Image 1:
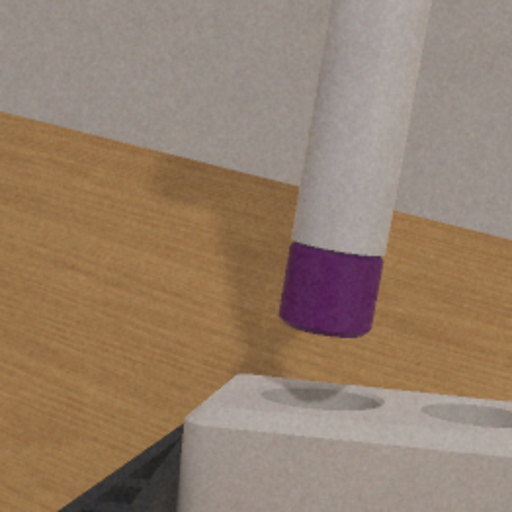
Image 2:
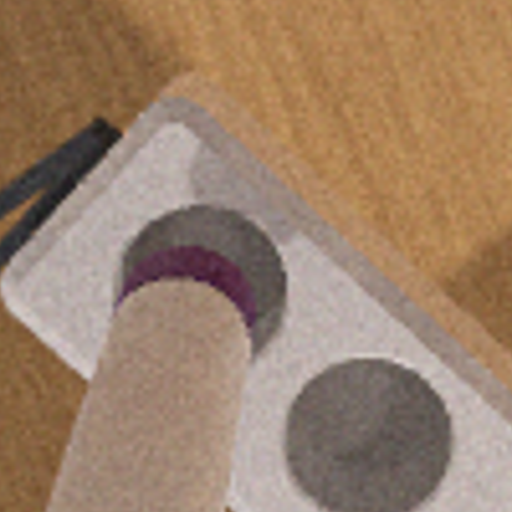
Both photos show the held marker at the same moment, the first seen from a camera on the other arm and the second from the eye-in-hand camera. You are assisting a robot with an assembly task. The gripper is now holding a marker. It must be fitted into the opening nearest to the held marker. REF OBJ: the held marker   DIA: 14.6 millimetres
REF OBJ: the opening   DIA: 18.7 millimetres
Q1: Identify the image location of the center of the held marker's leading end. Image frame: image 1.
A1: (324,327)
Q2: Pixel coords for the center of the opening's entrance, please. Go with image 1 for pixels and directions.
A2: (321,396)
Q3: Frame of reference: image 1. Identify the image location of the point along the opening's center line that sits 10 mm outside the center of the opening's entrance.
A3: (328,333)
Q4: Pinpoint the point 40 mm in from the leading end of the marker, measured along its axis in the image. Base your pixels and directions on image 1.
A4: (369,70)
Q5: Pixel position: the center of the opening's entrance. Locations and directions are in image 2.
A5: (202,290)
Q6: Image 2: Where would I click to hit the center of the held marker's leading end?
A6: (187,308)
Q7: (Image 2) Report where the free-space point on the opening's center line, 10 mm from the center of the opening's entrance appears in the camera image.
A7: (194,310)
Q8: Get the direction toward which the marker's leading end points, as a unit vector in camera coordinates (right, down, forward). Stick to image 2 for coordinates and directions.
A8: [0.08, -0.34, 0.94]
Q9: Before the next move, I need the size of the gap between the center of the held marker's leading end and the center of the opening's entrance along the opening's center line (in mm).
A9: 10.8 mm
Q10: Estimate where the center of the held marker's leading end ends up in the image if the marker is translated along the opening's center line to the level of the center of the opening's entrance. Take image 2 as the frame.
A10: (196,287)
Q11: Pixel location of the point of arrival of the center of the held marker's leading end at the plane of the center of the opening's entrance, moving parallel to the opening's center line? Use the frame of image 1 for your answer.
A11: (317,396)
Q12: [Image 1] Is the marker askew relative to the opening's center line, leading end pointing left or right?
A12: left
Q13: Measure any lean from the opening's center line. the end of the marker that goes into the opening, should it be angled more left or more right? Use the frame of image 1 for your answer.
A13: right
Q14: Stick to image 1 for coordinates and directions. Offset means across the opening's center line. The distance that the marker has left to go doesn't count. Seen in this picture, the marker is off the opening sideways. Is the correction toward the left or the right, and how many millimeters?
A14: Toward the right, 0.7 mm
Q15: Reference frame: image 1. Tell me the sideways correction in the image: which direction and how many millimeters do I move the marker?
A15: Right, 0.7 mm
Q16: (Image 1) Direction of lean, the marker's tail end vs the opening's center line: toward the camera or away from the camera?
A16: toward
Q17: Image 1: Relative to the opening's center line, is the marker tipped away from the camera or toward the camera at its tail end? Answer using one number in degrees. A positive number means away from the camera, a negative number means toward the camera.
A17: -3.6
